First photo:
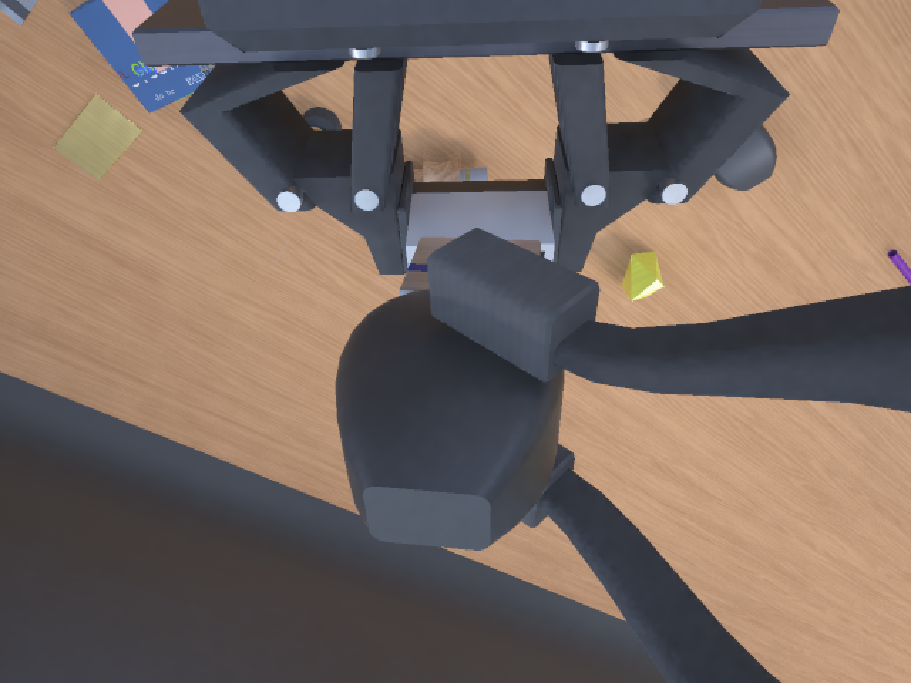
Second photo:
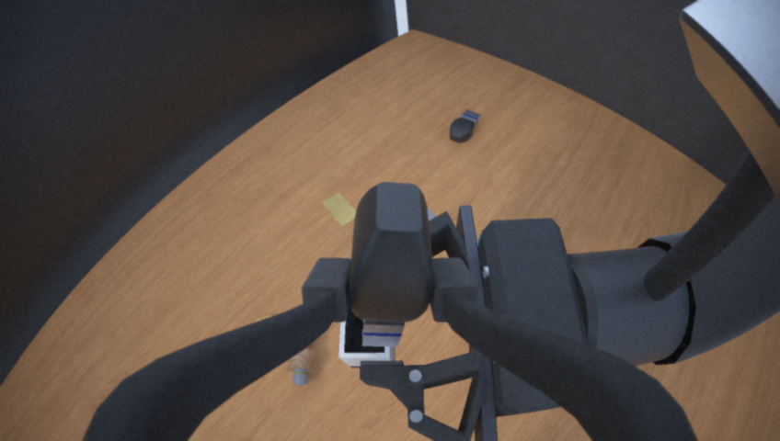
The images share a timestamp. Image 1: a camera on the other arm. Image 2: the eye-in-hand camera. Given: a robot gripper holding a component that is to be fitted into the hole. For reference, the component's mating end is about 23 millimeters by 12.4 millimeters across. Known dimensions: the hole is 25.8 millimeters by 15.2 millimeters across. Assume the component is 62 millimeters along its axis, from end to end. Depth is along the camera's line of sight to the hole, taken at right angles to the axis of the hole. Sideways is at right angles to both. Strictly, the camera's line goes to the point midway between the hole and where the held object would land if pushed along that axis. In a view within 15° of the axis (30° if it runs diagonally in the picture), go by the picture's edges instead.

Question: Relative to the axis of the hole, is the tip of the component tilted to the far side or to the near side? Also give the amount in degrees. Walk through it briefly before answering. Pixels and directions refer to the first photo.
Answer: If it were straight, the component would be seen about 39° from end-on
It's seen about 29° from end-on
Its tail end leans 39 - 29 = 10° to the near side, so its tip points to the far side
Answer: 10° to the far side
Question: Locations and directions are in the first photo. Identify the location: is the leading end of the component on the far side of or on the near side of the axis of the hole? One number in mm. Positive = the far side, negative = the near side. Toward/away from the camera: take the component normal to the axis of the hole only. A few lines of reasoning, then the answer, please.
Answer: The first photo: tip at [480, 265], hole at [480, 281]
The second photo: tip at [380, 318], hole at [364, 320]
Let g be the gap along the axis, d the offset away from the first photo's camera, and s the offset to the right in the first photo
s ≈ 0.2 mm
In the first photo it looks -3.1 mm out along the axis: 0.65 g + 0.76 d = -3.1
In the second photo it looks 5.3 mm across the axis (right is positive): -0.88 d - 0.48 s = 5.3
Solving: g = 2.4 mm, d = -6.1 mm
Answer: -6.1
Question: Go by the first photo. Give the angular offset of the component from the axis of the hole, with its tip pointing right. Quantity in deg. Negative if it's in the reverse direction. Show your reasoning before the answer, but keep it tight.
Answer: Tip at [480, 265]
50 mm back along its center line: [442, 447]
If it were straight, that would be at [483, 491]
The difference has a component of 38.9 px left
At about 7.34 px/mm, that's 38.9 / 7.34 = 5.3 mm
Its tail end leans asin(5.3 / 50) = 6° that way, so its tip points right
Answer: 6
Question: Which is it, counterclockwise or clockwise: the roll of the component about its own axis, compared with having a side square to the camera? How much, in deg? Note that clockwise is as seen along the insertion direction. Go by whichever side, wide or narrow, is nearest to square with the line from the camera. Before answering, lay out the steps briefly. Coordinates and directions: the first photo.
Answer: Across its tip, its midline runs from [426, 263] to [536, 267]
Square to the camera, that would run from [426, 254] to [534, 276]
So it's rolled about 11° counterclockwise
Answer: 11° counterclockwise
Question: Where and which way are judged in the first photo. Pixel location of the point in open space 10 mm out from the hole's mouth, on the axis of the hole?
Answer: [480, 314]
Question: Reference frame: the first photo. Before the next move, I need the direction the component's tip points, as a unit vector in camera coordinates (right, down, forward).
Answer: [0.13, -0.58, 0.81]
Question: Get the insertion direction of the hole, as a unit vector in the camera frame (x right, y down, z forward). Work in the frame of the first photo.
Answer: [0.02, -0.72, 0.69]
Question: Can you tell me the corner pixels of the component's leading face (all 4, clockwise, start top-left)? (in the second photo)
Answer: [365, 292], [395, 293], [396, 346], [363, 345]
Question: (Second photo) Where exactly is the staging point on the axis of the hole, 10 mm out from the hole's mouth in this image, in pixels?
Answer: [360, 311]
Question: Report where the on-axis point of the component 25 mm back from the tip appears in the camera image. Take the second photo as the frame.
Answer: [385, 286]
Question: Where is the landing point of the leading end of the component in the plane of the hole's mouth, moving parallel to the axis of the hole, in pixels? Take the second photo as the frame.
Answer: [380, 320]
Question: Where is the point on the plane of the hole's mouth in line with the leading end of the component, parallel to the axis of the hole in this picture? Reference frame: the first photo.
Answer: [480, 258]
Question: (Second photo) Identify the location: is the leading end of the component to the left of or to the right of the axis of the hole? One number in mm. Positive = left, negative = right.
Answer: -5.5
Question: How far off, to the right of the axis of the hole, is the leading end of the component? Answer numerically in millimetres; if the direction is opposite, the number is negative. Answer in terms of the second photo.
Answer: 5.5
